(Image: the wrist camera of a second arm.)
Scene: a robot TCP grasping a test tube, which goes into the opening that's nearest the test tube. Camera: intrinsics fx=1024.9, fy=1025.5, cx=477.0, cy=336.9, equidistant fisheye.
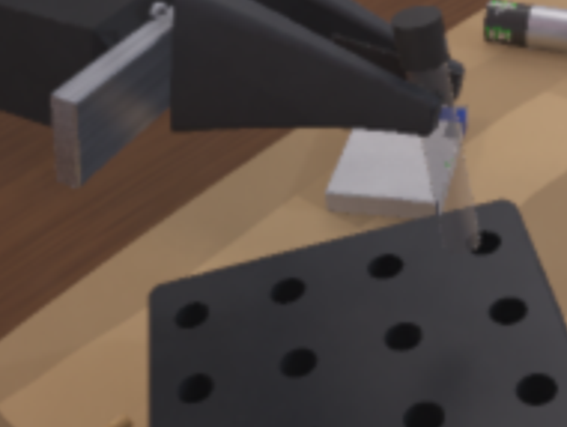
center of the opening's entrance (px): [508, 310]
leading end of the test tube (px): [462, 243]
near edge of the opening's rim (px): [510, 324]
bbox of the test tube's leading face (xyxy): [445, 233, 478, 254]
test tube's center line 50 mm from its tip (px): [424, 55]
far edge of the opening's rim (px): [505, 297]
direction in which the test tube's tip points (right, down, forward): [0.15, 0.73, 0.67]
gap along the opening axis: 21 mm

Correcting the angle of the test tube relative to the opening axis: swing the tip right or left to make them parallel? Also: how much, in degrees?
left, 1.8°

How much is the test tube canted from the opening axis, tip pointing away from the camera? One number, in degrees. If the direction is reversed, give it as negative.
-4.4

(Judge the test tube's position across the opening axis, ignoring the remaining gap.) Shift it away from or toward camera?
Toward

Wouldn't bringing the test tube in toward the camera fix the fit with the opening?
Yes
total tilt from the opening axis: 4.7°
